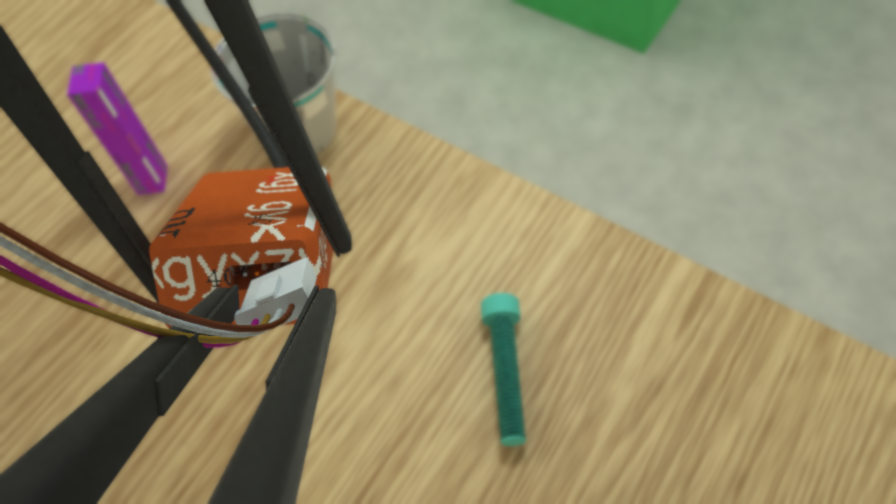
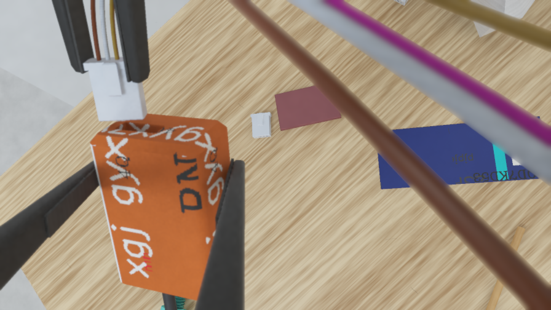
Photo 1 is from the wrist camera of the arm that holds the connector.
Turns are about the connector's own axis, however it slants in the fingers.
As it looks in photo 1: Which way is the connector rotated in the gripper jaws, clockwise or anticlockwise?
anticlockwise

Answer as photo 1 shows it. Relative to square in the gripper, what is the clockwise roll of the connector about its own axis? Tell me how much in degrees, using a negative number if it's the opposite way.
-23

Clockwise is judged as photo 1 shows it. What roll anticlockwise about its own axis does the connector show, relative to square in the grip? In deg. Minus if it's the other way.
23
